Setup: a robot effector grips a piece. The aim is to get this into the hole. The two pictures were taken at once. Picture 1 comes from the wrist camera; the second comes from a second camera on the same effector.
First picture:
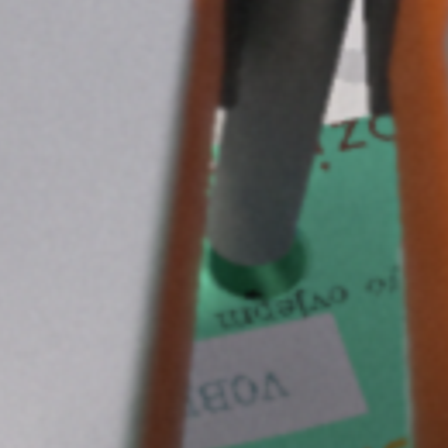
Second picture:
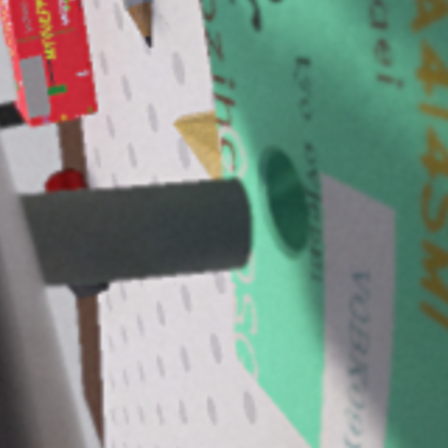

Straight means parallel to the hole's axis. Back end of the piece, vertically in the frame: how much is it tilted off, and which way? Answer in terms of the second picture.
9°, up

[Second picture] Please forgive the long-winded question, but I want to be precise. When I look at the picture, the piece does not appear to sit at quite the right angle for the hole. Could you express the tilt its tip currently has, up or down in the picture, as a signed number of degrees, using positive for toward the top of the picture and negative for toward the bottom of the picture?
-9°

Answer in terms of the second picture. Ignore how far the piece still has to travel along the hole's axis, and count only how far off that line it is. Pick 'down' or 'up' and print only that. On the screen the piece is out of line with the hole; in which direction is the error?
down

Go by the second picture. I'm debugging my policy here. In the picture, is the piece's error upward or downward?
Downward

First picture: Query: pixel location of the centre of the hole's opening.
x=257, y=255

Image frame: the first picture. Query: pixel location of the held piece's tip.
x=249, y=230

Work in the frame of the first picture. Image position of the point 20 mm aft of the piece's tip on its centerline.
x=274, y=111

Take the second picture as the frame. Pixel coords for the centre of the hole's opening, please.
x=282, y=202

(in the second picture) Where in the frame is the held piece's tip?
x=237, y=223

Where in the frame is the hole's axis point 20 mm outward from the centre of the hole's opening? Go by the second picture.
x=121, y=245

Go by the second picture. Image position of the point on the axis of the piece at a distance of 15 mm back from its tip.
x=111, y=234

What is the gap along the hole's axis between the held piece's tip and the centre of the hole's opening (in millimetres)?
5.8

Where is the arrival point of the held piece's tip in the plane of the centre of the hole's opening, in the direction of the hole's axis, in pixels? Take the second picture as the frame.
x=281, y=211

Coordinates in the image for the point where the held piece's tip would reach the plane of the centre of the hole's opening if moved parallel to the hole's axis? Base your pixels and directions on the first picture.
x=248, y=255

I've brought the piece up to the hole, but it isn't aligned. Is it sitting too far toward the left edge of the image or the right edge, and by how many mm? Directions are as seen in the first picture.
The left edge, 1.1 mm
